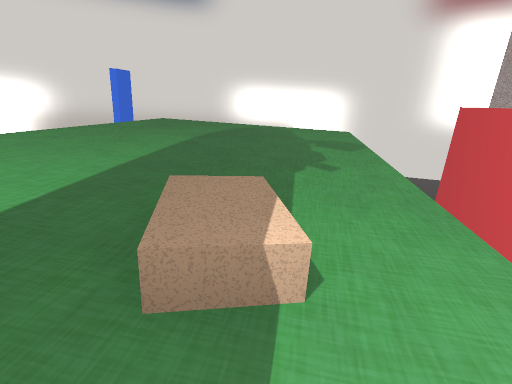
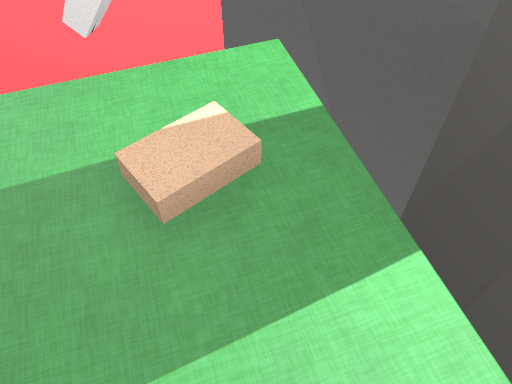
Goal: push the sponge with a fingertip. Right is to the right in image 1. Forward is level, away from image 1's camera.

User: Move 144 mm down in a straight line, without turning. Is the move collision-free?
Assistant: No
